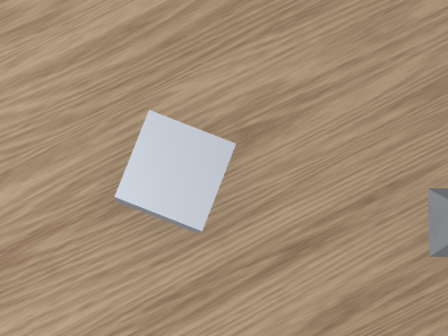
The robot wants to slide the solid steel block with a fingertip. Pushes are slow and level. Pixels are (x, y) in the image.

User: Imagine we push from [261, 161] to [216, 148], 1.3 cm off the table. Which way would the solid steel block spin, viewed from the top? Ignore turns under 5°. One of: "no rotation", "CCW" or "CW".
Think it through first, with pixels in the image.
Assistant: In the image, it goes mostly left.
The center of mass is at [174, 173].
The push's line passes above the center of mass.
Pushing left, above the center of mass, turns it counterclockwise.
Answer: CCW
